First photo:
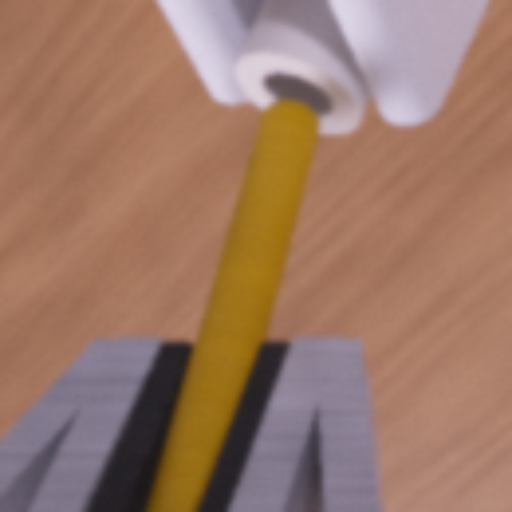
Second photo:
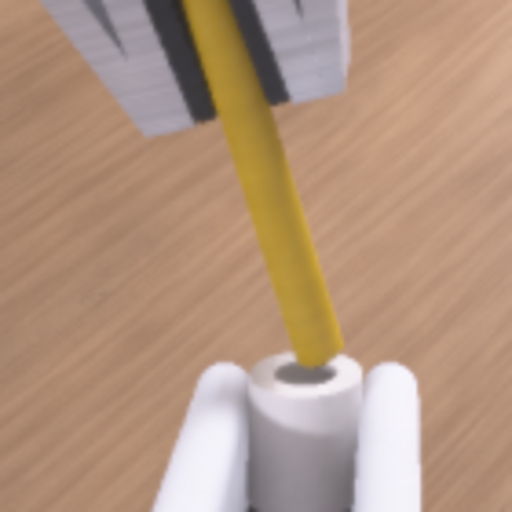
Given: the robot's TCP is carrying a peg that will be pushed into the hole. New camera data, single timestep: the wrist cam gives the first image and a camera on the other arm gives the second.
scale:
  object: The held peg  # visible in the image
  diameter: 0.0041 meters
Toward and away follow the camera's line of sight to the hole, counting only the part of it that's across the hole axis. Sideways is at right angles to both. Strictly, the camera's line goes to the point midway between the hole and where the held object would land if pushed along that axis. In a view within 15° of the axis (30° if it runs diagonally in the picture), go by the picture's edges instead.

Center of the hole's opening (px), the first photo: (298, 95)
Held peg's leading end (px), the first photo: (292, 119)
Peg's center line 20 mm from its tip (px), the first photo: (235, 324)
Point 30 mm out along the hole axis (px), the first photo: (129, 478)
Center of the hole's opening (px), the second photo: (305, 372)
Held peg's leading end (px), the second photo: (320, 353)
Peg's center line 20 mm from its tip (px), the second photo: (251, 131)
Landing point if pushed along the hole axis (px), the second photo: (320, 363)
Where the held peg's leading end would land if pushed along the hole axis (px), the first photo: (295, 110)

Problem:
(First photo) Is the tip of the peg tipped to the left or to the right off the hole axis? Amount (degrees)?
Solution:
5 deg left

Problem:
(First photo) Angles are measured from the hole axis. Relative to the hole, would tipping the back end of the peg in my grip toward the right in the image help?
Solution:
No

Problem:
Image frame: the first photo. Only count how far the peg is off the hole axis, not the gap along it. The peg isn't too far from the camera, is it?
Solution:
Yes, it is.

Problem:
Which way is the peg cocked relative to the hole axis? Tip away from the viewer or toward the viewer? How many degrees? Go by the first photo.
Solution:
20 deg away

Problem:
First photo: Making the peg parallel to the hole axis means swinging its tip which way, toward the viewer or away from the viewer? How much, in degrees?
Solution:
20 deg toward

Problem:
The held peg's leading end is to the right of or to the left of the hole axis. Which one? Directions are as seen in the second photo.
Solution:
Right

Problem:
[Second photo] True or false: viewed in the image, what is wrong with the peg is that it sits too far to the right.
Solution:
True

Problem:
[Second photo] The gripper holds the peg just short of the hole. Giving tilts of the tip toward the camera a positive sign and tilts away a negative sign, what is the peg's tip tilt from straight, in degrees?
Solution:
-13°
